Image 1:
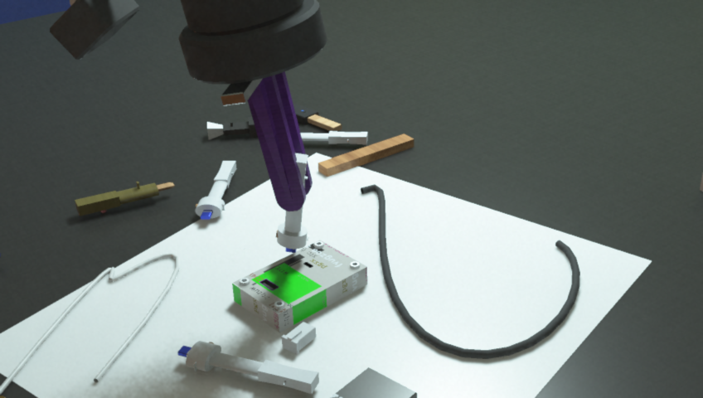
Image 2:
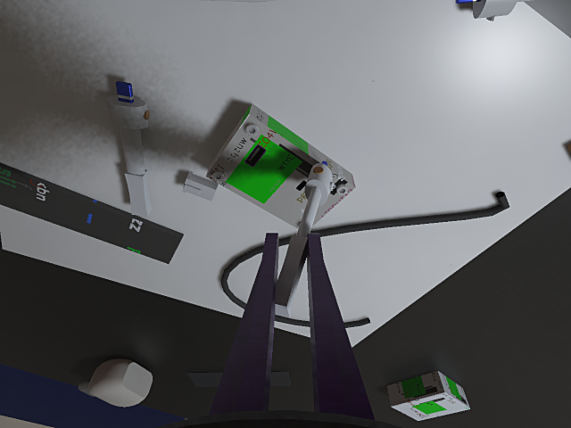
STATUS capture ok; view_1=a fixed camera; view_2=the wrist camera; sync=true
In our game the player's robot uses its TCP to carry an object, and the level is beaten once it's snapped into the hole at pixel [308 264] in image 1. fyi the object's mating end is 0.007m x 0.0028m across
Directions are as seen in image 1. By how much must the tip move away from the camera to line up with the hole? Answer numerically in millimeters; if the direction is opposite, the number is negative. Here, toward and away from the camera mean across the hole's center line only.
-15.2
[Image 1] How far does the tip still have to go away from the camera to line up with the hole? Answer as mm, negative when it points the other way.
-15.2
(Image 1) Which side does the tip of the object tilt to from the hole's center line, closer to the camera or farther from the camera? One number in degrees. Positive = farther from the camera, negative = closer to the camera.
+17
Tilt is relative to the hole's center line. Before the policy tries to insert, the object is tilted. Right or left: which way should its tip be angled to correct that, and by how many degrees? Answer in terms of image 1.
Right, 6 degrees
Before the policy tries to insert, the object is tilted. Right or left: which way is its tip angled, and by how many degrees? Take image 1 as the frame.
Left, 6 degrees
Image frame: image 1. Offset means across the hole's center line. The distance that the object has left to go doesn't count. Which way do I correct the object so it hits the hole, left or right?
right
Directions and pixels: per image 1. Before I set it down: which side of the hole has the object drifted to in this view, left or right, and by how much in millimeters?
Left, 10.6 millimeters
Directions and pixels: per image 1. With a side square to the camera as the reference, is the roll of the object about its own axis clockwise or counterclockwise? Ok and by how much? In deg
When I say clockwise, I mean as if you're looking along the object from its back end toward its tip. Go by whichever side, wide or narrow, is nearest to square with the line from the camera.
Hard to tell from this view: somewhere between 32° clockwise and 8° counterclockwise. I'd look again from closer, or from another side.
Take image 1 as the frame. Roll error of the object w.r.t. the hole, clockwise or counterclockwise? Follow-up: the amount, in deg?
42° counterclockwise
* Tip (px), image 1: (290, 250)
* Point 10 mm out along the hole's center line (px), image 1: (307, 251)
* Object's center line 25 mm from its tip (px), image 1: (292, 225)
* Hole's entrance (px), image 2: (301, 185)
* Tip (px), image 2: (324, 165)
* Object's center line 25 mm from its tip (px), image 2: (314, 199)
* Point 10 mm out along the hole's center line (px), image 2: (302, 196)
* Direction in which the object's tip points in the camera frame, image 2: [0.29, -0.75, 0.59]
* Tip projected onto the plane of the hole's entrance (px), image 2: (324, 164)
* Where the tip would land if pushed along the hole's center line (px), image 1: (290, 253)
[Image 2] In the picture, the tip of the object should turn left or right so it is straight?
left
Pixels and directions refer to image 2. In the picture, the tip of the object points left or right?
right
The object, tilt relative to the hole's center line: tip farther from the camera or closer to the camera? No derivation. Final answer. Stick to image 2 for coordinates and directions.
Closer
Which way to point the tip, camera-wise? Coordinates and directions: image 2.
Away from the camera.
